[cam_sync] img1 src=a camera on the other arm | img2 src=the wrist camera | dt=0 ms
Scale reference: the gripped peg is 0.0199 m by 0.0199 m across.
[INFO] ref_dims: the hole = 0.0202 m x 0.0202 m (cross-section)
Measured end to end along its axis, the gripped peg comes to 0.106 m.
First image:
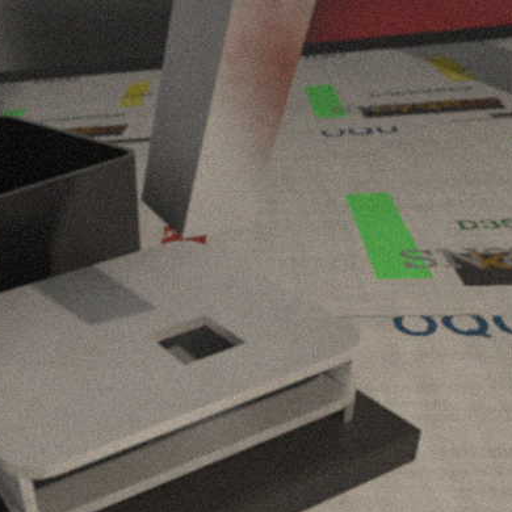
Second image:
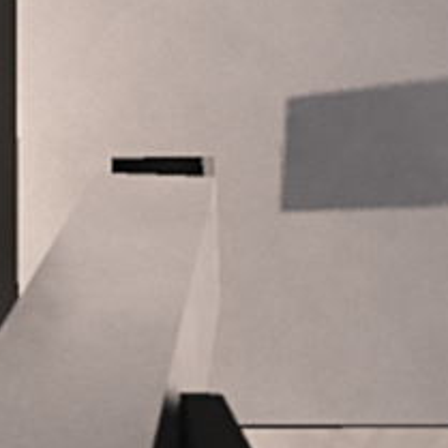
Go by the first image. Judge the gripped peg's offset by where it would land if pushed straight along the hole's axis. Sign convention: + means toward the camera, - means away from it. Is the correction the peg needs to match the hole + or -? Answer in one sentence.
The correction is -.
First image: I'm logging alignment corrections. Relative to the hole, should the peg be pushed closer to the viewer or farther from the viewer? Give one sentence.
It should be pushed farther from the viewer.
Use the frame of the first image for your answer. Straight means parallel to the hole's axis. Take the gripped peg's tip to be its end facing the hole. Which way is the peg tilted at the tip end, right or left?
Left
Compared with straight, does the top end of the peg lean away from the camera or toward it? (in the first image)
toward
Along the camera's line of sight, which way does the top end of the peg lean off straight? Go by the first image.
Toward the camera
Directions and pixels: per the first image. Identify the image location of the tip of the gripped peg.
[195, 213]
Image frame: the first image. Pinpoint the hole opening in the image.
[195, 338]
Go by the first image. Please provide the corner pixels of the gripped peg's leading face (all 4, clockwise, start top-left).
[140, 200], [206, 191], [251, 226], [182, 238]
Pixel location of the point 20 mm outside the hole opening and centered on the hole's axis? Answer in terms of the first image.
[194, 274]
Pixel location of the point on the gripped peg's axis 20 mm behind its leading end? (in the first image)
[212, 133]
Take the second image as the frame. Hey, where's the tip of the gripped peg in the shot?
[156, 236]
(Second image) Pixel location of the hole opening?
[164, 210]
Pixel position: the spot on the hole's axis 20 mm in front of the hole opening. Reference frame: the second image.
[174, 230]
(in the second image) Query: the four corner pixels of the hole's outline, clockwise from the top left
[111, 157], [214, 156], [217, 264], [113, 264]
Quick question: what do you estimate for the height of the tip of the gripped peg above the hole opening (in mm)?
39.1
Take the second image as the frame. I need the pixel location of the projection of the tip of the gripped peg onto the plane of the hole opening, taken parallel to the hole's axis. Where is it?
[140, 196]
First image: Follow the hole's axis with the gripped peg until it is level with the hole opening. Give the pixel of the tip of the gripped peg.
[196, 348]
